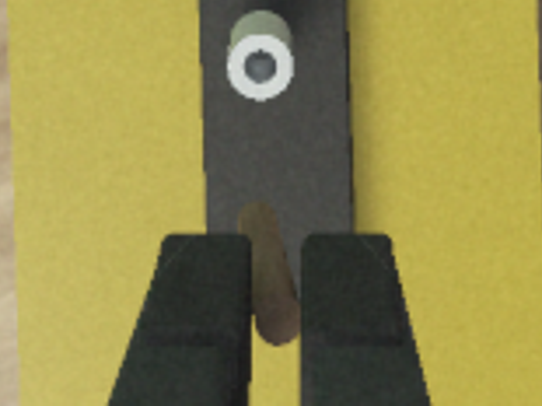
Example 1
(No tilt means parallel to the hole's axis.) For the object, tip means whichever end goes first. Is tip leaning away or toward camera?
away

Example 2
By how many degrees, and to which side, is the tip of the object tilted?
4° to the left

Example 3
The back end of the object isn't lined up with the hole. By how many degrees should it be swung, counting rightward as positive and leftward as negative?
-4°

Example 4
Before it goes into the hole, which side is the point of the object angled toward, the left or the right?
It's angled toward the left.
